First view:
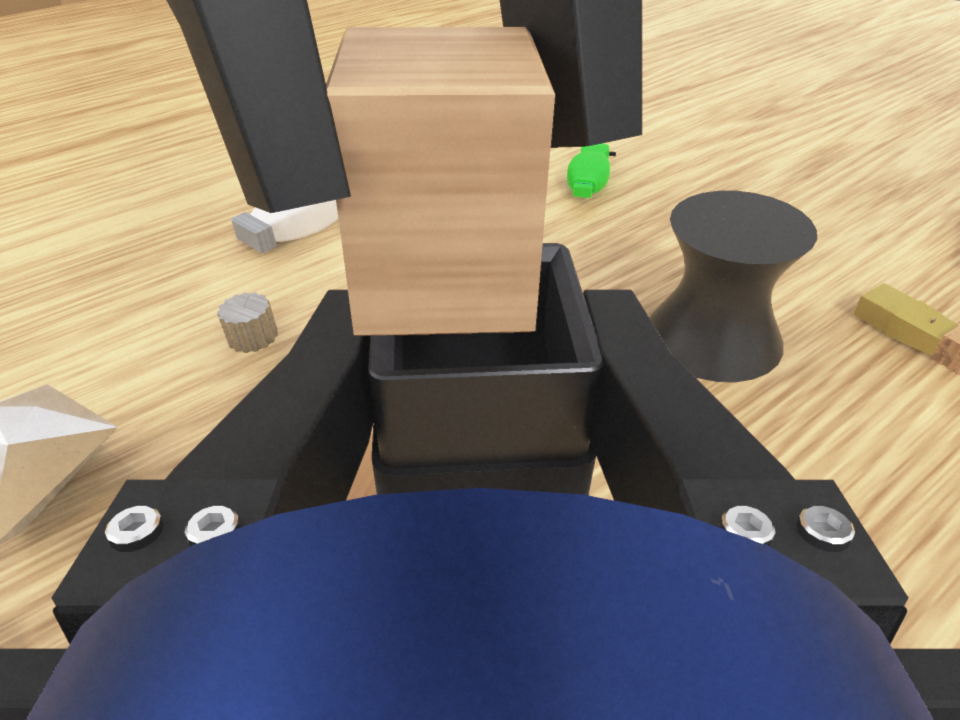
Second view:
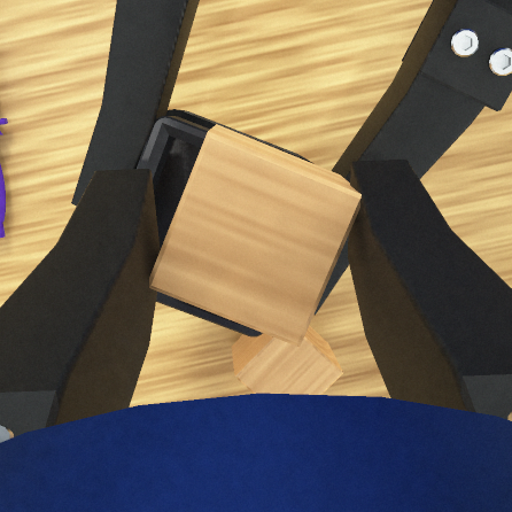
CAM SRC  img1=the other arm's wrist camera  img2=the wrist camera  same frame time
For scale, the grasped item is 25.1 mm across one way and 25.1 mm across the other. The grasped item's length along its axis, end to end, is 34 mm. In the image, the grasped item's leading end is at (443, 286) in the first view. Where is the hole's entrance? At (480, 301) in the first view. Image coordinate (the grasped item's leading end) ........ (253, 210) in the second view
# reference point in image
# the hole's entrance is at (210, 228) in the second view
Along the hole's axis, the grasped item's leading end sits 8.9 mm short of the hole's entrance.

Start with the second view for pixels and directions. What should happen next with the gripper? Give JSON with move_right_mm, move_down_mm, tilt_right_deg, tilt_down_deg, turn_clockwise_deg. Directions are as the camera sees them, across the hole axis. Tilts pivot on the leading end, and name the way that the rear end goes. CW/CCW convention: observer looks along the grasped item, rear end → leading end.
{"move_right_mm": -8.6, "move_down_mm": 4.8, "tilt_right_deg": 1, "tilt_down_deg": -1, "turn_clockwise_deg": -1}
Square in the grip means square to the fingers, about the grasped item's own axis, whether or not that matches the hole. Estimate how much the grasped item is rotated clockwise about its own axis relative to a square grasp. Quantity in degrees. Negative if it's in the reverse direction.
24
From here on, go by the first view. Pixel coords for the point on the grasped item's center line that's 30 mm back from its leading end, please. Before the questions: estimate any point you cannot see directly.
(439, 86)
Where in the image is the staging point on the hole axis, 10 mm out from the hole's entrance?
(480, 251)
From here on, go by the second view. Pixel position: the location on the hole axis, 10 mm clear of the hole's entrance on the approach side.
(208, 236)
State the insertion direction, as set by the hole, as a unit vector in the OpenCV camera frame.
[-0.02, -0.13, 0.99]
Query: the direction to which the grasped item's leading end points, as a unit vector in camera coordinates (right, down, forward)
[0.00, -0.15, 0.99]
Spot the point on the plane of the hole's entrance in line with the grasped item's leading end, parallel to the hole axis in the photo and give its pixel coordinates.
(252, 205)
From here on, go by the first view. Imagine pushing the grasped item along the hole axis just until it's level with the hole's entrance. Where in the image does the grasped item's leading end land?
(445, 330)
